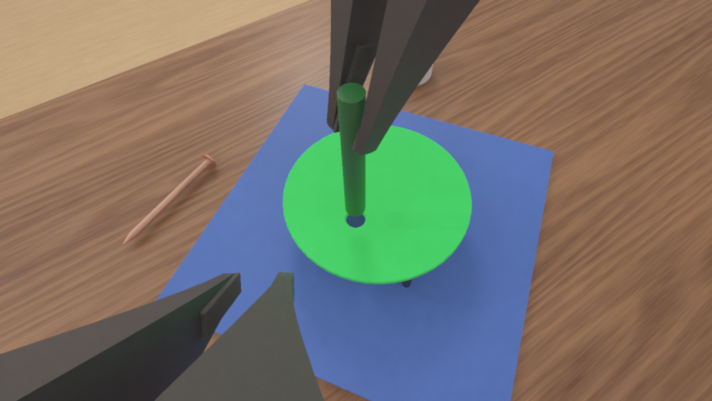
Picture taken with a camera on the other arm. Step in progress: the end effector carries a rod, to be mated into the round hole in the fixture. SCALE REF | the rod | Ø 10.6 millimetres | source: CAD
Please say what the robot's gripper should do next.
It's lined up and straight, so guide it straight in.
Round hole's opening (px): (355, 218)
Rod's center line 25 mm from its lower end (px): (354, 179)
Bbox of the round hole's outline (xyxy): [345, 210, 365, 227]
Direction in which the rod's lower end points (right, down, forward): [0.02, 0.55, 0.84]
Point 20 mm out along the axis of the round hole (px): (355, 198)
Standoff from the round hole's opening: 11.3 mm
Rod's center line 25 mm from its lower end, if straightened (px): (354, 179)
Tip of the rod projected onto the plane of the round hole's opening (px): (355, 218)
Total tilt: 0°
